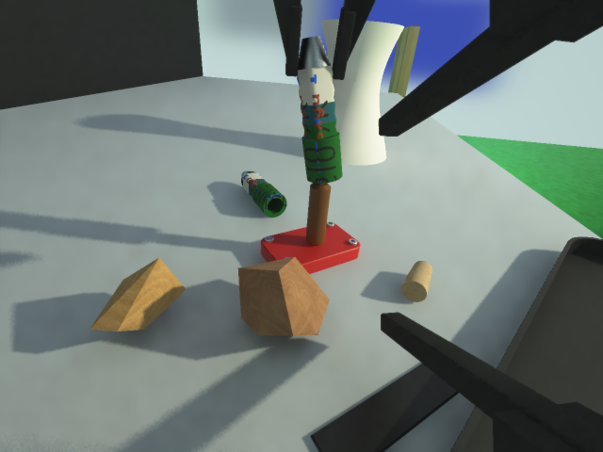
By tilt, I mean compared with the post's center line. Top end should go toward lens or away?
toward
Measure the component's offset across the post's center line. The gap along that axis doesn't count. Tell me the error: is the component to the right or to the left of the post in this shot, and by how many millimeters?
To the right, 2 millimeters
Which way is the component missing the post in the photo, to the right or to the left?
It's missing it to the right.
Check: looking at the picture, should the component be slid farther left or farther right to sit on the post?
Farther left
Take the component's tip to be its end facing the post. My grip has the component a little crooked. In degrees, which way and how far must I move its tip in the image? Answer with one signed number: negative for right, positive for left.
11°
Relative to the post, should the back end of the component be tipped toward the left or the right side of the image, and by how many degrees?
Toward the right side, 11 degrees
